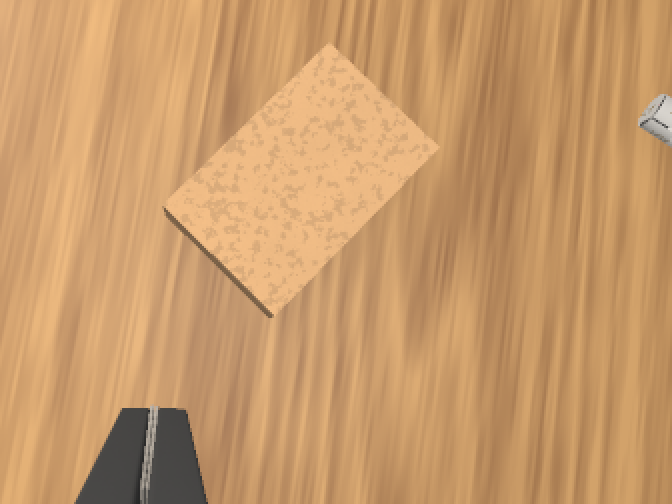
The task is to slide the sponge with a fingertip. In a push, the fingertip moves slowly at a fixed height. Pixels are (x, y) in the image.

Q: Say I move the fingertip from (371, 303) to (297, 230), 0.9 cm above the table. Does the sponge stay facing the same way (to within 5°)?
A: No.
